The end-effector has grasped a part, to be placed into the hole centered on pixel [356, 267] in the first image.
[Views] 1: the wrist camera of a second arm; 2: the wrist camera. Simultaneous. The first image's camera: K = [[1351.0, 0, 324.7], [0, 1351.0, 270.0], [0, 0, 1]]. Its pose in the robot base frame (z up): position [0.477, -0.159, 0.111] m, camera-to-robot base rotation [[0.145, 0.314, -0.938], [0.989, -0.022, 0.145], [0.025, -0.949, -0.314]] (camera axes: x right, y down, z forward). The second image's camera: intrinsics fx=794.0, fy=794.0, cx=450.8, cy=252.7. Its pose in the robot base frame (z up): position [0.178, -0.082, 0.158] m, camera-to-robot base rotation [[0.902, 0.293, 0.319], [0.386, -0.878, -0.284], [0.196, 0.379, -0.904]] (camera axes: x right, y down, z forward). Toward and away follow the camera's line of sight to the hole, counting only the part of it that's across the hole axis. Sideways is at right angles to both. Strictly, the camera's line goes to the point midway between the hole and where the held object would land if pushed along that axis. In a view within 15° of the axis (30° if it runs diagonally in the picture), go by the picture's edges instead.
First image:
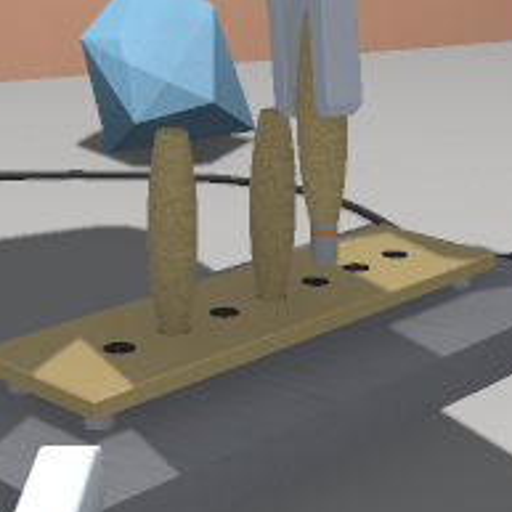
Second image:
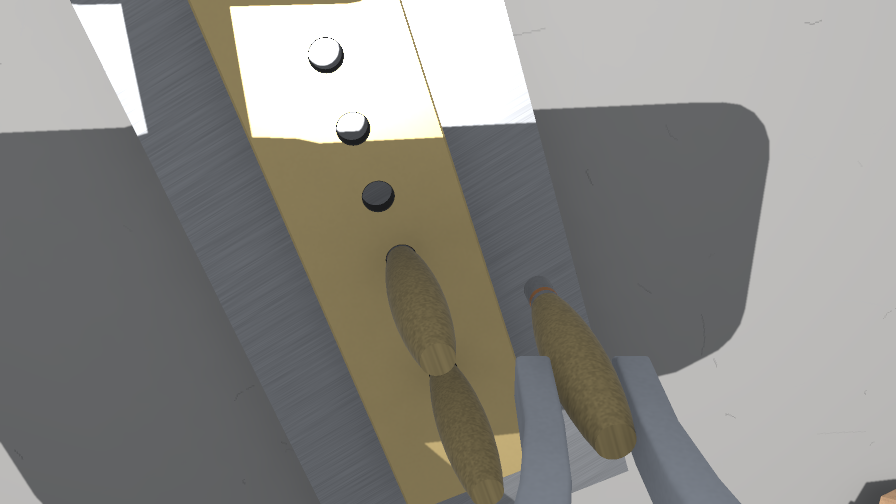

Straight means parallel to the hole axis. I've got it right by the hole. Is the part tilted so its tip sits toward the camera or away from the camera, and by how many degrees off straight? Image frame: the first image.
Tip toward the camera, 3.8°

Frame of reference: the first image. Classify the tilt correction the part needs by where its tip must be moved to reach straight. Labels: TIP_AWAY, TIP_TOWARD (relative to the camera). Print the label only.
TIP_AWAY

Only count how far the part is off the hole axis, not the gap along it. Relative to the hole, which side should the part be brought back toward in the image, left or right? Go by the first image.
Right

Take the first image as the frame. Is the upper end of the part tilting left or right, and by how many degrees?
Left, 2.6 degrees

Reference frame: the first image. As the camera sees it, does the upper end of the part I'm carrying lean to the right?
No

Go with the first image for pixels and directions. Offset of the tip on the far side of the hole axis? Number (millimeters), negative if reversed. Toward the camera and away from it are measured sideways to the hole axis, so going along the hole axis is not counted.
-40.5
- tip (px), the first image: [324, 260]
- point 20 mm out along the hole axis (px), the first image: [359, 178]
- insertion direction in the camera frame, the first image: [-0.02, 0.95, 0.31]
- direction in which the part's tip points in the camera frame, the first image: [0.02, 0.97, 0.25]
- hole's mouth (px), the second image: [353, 128]
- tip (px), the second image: [537, 287]
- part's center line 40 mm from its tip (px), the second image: [601, 414]
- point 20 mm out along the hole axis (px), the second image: [364, 159]
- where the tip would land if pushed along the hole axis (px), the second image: [515, 257]
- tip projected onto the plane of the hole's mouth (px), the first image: [323, 332]
